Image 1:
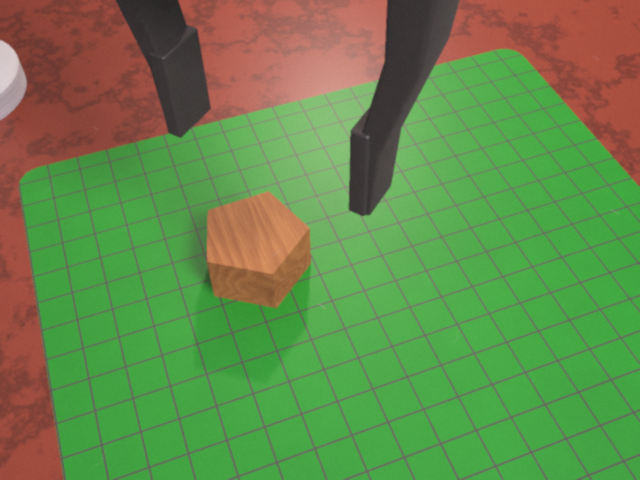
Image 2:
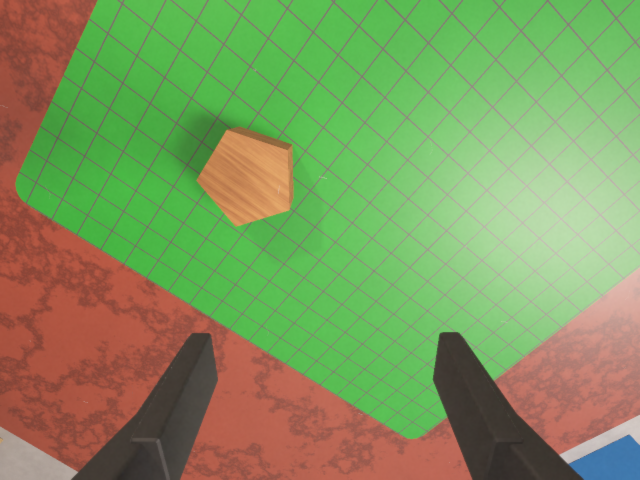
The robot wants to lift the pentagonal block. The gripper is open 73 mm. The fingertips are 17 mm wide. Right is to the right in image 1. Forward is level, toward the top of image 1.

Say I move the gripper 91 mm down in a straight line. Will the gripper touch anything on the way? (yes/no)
no
